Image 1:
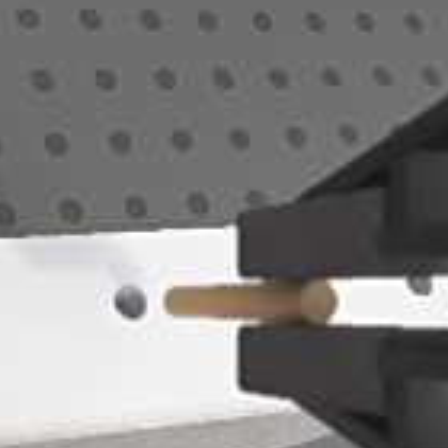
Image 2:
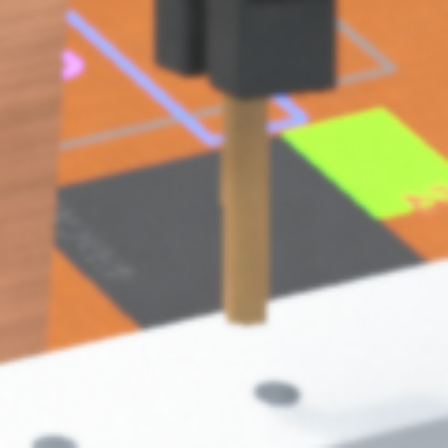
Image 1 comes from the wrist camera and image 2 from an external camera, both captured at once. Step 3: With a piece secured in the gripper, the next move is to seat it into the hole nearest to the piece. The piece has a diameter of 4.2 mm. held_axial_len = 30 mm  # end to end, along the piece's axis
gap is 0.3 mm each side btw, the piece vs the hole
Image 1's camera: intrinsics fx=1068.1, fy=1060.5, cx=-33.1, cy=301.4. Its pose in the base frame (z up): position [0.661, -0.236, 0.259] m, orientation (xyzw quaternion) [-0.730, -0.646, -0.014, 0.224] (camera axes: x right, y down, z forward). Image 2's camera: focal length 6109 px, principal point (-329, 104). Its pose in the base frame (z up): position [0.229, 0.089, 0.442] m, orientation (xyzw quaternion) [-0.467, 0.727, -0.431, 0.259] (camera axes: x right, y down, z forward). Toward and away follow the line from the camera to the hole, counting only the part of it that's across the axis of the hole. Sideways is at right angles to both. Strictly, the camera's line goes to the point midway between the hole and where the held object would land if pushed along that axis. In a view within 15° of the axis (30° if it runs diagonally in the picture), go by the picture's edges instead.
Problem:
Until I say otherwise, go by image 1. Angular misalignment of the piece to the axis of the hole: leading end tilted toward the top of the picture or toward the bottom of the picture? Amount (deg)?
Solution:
Up, 14 degrees
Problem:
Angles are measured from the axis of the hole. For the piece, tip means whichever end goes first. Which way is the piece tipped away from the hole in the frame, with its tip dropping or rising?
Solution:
rising
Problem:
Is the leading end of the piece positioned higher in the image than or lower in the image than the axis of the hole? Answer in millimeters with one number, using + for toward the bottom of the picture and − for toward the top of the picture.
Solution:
3.1
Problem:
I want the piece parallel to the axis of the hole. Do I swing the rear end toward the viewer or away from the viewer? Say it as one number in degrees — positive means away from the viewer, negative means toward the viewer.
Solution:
12
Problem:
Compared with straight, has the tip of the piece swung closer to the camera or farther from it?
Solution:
farther
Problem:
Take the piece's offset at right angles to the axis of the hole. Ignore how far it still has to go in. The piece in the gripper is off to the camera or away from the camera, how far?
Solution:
Away from the camera, 1.2 mm.
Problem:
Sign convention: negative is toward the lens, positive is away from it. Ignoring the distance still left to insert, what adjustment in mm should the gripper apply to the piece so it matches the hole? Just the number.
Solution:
-1.2
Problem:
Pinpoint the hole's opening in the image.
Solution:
(130, 302)
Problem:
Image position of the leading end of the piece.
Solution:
(178, 301)
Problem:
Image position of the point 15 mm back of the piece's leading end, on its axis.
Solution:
(241, 301)
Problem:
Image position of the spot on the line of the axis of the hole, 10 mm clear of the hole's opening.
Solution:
(168, 276)
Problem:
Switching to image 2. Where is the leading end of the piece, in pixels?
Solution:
(246, 322)
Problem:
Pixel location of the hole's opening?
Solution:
(277, 393)
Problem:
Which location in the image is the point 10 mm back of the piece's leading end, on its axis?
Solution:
(246, 215)
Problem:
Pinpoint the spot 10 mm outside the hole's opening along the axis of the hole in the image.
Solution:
(285, 300)
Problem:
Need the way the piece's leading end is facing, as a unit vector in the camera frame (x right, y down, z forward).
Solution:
[0.02, 0.98, 0.20]
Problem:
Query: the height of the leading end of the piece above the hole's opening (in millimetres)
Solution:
6.9 mm
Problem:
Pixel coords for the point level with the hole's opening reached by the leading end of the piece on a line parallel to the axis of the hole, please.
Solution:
(241, 386)
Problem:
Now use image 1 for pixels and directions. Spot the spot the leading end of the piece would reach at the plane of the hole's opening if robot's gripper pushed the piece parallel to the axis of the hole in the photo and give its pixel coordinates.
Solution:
(151, 318)
